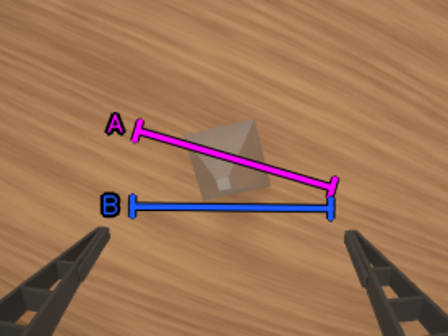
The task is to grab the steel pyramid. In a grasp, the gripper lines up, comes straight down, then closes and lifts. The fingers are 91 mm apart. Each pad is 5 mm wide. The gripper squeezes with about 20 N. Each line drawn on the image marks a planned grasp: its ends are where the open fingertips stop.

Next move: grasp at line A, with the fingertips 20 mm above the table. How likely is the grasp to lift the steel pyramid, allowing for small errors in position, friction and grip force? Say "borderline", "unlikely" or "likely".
unlikely
